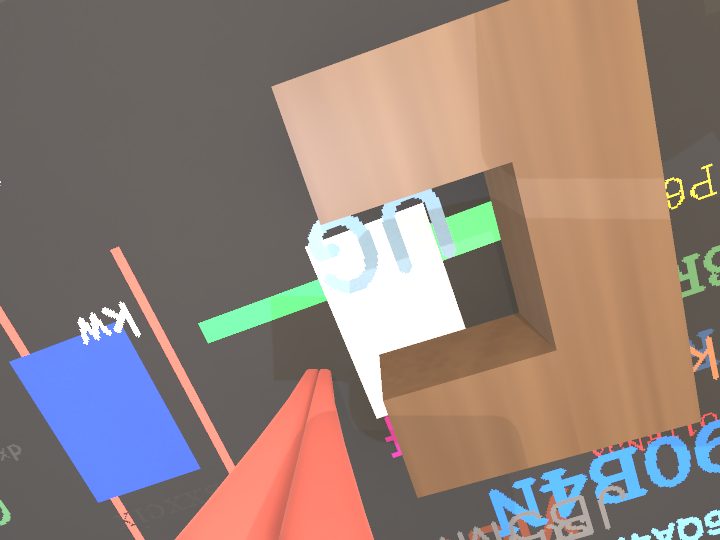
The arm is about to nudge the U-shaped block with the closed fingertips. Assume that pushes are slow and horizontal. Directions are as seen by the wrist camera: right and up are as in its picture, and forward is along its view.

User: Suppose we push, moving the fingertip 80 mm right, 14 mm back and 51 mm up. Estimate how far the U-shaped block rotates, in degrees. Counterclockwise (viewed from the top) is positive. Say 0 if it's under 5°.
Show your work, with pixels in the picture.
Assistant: The push goes from [319, 376] to [697, 145].
In the picture, it goes mostly right.
The center of mass is at [510, 251]. Projected to the push's height, it's at [501, 245].
The push's line passes below the center of mass.
Pushing right, below the center of mass, turns it counterclockwise.
Answer: 24
